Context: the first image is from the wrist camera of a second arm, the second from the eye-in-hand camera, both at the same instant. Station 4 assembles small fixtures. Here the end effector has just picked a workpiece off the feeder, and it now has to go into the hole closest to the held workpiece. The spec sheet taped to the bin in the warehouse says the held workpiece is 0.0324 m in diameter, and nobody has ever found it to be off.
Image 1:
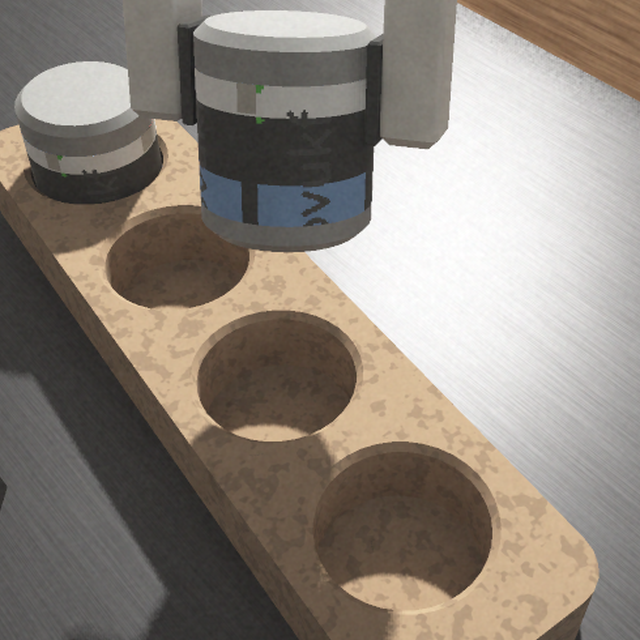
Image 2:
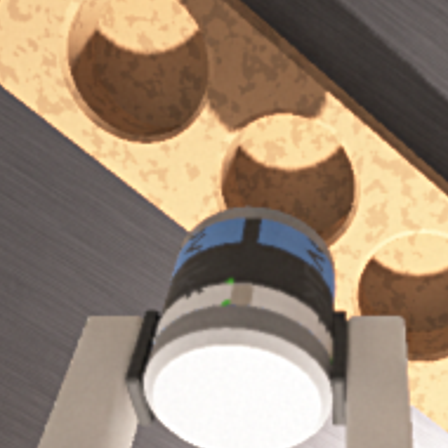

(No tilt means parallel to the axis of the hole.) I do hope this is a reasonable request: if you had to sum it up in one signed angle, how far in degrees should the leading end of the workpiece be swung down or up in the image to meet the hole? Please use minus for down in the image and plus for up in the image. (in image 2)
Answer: -20°
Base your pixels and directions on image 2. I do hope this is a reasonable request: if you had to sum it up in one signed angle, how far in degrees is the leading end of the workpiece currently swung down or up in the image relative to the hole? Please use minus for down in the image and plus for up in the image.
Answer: +20°
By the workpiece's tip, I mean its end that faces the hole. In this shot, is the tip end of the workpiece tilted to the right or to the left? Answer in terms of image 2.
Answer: It's tilted to the left.
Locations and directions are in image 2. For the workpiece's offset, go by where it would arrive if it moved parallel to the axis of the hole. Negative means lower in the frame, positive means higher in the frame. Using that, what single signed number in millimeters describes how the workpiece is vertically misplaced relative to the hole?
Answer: -9 mm
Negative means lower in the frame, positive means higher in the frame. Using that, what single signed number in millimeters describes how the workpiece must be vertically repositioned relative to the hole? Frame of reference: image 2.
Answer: +9 mm
